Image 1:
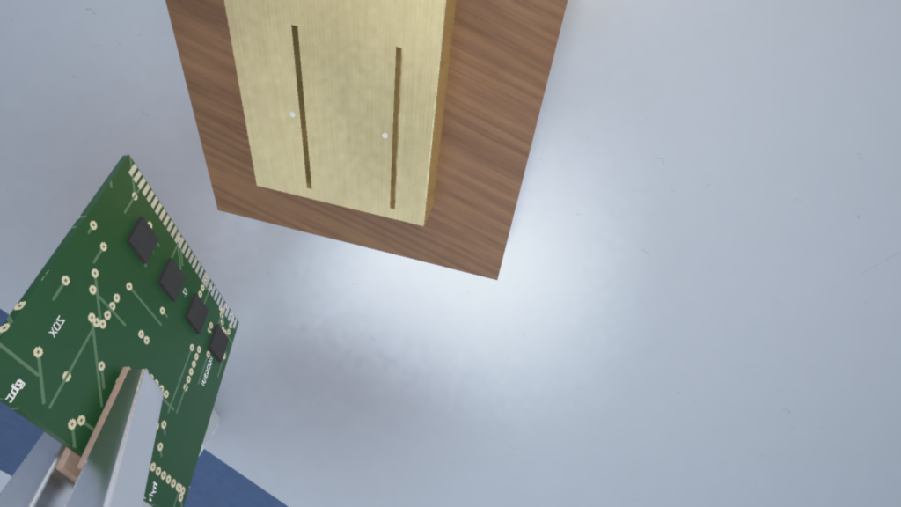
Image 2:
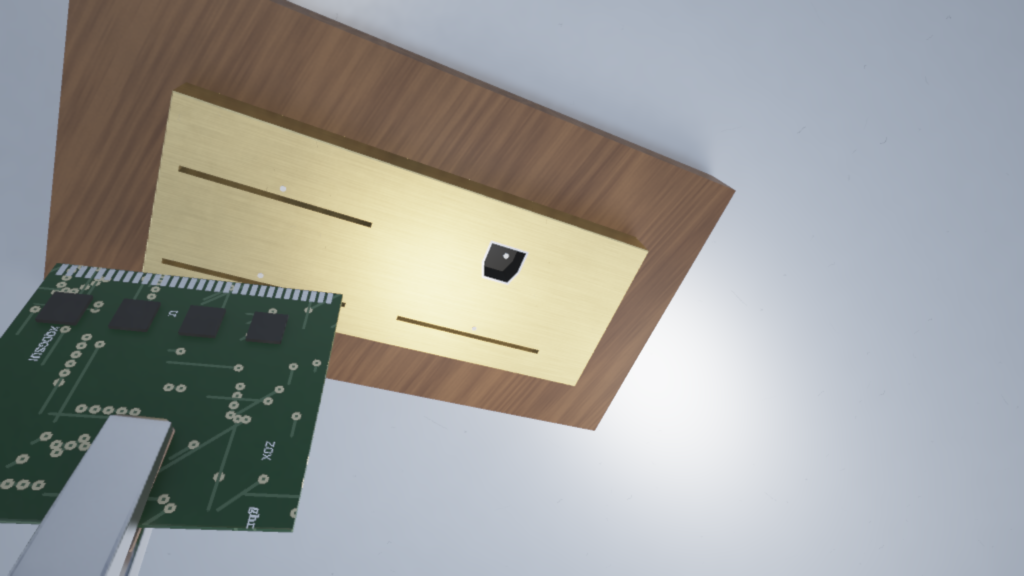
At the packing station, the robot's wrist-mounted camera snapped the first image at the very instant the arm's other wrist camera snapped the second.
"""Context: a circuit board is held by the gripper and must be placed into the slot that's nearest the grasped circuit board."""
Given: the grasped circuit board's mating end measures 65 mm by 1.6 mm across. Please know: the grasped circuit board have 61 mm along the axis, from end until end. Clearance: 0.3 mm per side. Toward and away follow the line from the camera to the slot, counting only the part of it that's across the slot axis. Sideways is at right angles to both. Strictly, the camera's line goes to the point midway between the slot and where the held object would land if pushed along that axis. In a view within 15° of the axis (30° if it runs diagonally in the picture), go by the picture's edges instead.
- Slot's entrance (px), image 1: (302, 116)
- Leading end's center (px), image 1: (190, 251)
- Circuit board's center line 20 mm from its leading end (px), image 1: (166, 306)
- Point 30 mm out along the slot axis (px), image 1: (262, 157)
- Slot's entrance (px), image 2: (280, 198)
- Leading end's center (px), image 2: (206, 280)
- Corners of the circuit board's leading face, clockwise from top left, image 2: (62, 262), (338, 292), (338, 297), (64, 267)
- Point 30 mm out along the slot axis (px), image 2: (266, 231)
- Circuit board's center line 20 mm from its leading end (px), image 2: (178, 343)
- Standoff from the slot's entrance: 69.6 mm
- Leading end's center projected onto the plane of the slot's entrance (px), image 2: (257, 187)
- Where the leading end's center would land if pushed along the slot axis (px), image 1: (300, 135)
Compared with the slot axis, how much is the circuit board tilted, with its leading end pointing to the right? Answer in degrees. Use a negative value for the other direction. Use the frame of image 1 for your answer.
-14
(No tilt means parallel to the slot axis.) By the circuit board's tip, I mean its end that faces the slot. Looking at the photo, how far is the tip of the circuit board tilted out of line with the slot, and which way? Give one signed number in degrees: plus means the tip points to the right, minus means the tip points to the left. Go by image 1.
-14°
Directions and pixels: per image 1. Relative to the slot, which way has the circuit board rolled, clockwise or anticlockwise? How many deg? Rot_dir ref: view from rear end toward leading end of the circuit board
13° anticlockwise
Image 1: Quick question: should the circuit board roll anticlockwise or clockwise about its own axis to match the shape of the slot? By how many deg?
13° clockwise
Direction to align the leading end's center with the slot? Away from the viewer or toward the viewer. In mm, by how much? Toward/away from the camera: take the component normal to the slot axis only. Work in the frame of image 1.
7.1 mm toward
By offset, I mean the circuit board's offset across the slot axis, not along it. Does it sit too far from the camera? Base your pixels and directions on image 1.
Yes.
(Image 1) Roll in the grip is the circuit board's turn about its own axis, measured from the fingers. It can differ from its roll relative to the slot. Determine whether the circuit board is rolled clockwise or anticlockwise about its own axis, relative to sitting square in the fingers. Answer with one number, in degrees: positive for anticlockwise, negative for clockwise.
5
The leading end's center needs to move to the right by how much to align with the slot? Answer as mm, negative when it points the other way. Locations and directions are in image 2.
8.2
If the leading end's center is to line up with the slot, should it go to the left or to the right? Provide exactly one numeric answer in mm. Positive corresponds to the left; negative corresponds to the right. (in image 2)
-8.2
